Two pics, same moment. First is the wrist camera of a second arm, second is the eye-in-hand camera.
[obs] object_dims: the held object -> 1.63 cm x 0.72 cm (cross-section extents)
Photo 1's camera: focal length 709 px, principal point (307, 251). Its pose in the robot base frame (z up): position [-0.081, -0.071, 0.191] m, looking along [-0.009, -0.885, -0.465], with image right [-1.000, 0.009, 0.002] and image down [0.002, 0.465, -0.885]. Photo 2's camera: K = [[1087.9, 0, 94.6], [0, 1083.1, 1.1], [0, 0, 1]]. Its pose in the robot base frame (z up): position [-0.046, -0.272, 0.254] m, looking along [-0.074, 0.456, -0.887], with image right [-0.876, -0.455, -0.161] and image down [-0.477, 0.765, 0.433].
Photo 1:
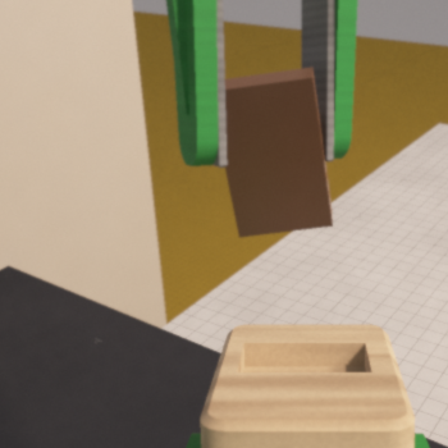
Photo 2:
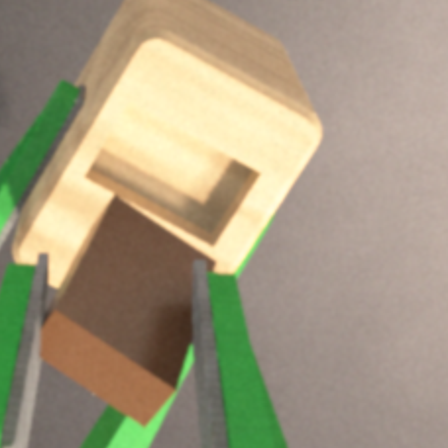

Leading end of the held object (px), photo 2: (152, 245)
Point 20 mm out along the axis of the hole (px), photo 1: (304, 252)
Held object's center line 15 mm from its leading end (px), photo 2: (124, 312)
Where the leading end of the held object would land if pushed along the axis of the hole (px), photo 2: (150, 173)
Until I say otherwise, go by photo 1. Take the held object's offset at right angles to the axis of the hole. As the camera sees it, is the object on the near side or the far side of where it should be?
the near side
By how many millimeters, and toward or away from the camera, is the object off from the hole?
1.3 mm toward the camera.
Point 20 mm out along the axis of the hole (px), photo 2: (176, 230)
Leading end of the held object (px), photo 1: (286, 223)
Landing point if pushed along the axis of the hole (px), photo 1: (287, 359)
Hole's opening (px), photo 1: (304, 356)
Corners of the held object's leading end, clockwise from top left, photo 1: (243, 220), (332, 209), (332, 226), (239, 237)
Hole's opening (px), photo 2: (172, 175)
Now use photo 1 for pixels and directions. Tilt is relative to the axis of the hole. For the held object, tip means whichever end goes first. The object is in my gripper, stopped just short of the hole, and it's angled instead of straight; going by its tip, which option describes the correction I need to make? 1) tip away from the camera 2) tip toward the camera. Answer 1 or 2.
2
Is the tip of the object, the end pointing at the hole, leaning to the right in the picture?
Yes
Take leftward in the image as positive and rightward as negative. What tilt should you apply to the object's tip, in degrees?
8.2°
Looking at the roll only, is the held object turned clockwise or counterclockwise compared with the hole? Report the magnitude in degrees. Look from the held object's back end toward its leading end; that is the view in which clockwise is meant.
1.6 deg clockwise
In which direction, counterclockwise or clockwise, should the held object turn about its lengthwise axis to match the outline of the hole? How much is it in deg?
1.6 deg counterclockwise
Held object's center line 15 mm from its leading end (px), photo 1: (272, 142)
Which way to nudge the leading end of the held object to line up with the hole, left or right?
Right
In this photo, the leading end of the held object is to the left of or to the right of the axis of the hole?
Left
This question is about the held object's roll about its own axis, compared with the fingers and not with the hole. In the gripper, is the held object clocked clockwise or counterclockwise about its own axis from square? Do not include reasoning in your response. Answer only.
Clockwise
